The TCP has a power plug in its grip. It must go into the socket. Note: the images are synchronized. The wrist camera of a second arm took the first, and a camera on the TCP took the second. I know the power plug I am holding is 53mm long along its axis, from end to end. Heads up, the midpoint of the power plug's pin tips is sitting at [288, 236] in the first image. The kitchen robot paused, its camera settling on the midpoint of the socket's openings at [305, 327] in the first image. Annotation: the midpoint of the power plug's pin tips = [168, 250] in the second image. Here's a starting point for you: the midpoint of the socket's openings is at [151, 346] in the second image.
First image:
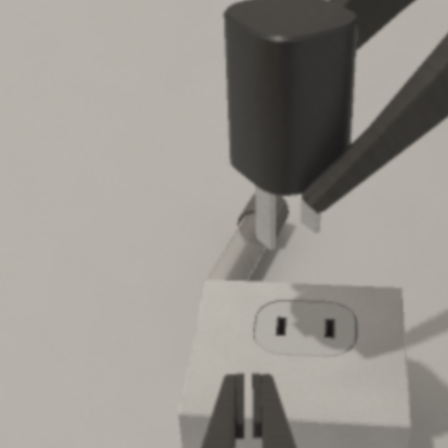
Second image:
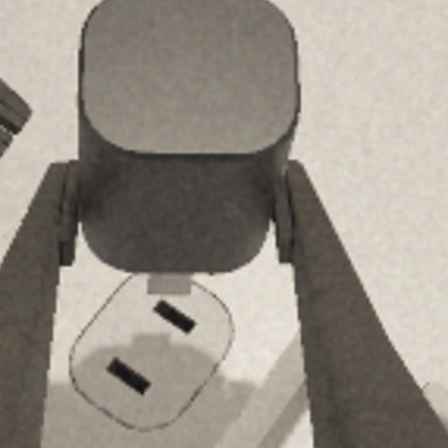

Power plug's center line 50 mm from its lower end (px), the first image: [289, 27]
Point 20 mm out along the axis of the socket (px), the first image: [307, 267]
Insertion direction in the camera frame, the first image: [0.02, 0.73, 0.68]
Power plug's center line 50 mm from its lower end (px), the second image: [188, 81]
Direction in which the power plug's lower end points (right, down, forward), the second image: [-0.06, 0.49, 0.87]
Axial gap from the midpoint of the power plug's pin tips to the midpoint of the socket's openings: 29.1 mm
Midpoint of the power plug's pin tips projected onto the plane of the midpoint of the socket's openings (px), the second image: [169, 324]
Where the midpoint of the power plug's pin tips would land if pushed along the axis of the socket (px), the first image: [287, 325]

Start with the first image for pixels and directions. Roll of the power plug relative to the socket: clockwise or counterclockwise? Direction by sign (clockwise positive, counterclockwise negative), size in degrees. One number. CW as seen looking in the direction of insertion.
-36

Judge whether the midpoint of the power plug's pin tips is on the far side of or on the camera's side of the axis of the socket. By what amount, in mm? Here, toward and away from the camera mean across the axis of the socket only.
Far side, 0.4 mm

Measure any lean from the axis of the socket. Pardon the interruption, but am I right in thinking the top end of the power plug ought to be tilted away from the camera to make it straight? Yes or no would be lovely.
No

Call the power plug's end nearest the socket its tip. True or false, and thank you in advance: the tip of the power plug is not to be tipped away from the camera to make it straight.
False

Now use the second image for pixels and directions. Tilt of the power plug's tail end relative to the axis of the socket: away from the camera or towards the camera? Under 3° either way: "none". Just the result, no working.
none
